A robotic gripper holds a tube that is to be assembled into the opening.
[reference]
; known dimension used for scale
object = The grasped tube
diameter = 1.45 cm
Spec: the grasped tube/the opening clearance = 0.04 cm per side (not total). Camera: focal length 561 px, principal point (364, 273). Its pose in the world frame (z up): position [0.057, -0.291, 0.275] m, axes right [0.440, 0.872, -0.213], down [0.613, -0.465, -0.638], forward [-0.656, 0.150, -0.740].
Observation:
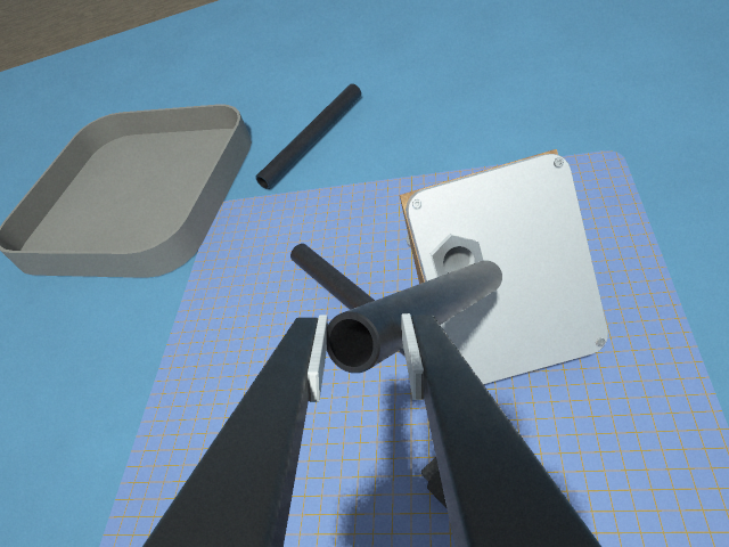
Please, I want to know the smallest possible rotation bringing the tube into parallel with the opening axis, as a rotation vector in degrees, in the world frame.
[-12, 13, 19]
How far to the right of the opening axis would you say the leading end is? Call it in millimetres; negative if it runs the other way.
7.4
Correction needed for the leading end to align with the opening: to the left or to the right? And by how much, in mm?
Left, 7.4 mm
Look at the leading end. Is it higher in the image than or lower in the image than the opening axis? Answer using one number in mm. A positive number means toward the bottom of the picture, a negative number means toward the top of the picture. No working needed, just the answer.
3.0
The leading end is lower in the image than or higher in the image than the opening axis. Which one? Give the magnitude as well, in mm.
Lower, 3.0 mm
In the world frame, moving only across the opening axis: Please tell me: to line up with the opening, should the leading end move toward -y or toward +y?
-y
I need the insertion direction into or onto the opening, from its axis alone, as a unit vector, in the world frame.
[-0.74, 0.22, -0.63]
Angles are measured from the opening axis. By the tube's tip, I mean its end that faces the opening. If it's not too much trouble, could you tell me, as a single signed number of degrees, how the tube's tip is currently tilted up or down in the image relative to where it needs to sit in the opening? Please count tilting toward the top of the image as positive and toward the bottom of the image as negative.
-2°
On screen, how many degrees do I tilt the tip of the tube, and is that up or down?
2°, up
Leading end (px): (485, 276)
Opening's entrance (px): (459, 261)
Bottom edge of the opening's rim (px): (458, 277)
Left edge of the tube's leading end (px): (469, 275)
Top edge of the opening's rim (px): (459, 246)
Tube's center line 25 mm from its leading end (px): (471, 284)
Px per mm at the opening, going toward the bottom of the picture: 2.0
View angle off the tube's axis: 15°
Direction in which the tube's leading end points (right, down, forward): [0.43, -0.11, 0.90]
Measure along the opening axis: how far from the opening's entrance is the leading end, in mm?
Can't tell exactly from nearly end-on: about 22 to 51 mm. A side view would settle it.
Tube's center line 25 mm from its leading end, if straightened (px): (499, 286)
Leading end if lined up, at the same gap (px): (469, 270)
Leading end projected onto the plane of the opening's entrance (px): (473, 268)
